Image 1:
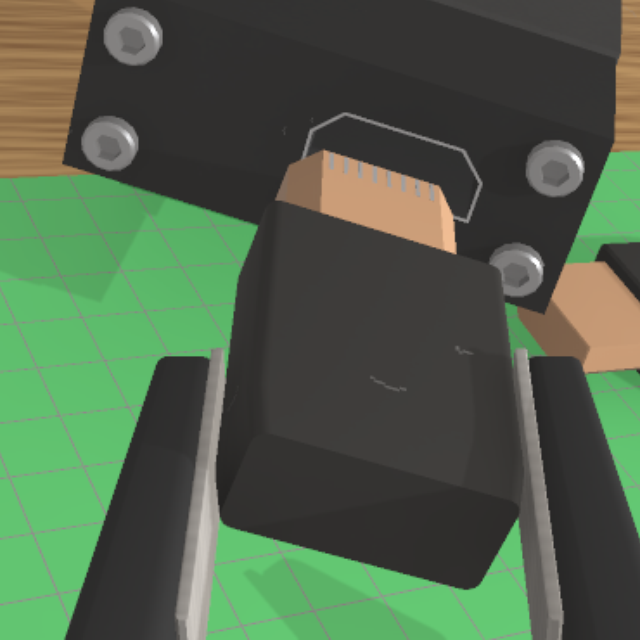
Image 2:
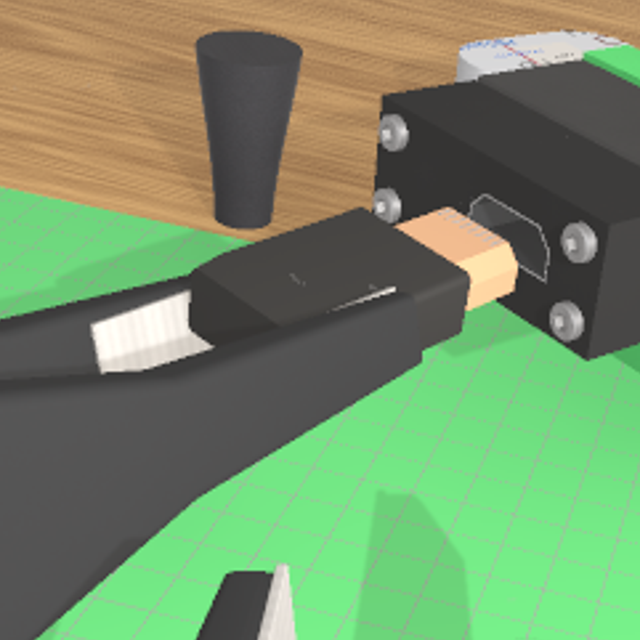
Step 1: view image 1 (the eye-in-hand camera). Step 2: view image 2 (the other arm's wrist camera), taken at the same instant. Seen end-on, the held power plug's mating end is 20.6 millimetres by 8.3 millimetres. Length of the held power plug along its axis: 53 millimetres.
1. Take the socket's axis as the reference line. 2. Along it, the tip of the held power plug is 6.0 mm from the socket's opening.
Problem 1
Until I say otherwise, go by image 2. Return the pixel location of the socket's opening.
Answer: (508, 233)
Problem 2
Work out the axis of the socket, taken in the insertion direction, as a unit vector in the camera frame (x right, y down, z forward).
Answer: [0.74, -0.26, 0.63]
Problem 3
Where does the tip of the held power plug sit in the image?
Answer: (475, 244)
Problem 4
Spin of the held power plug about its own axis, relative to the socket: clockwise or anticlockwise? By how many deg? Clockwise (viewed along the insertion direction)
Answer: 5 degrees clockwise
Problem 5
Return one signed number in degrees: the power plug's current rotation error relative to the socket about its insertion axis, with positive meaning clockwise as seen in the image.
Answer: 5
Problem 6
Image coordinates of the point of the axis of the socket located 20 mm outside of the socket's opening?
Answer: (419, 255)
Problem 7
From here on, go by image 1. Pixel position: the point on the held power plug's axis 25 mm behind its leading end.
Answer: (369, 322)
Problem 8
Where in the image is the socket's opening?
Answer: (393, 163)
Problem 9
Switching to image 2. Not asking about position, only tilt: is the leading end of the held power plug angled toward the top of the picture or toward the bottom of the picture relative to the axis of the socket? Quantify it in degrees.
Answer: 5 degrees up
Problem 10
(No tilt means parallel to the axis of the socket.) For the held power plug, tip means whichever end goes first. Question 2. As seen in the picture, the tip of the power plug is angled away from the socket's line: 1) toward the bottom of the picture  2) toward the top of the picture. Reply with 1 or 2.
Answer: 2
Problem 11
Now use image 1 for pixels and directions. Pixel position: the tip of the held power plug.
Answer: (369, 195)
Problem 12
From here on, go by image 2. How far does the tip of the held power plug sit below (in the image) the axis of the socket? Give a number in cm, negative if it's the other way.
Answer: 0.0
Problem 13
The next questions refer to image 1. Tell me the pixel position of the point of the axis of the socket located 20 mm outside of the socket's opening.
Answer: (370, 249)
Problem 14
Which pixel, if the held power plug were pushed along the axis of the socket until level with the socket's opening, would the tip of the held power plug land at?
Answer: (376, 171)
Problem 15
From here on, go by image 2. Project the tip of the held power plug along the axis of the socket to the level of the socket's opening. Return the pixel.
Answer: (501, 238)
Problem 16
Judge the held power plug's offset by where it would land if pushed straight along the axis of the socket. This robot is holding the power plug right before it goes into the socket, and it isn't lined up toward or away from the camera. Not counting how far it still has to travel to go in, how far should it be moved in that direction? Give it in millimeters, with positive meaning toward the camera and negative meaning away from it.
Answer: +2 mm
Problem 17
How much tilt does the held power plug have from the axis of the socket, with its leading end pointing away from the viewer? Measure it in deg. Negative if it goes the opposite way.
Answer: 7
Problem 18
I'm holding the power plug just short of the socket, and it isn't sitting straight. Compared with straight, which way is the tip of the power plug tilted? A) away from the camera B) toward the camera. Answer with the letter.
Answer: A
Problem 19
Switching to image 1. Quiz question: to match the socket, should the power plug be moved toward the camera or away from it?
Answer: Toward it
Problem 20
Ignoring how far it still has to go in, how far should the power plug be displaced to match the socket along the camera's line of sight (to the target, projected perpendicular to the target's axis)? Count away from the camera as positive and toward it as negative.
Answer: -2 mm
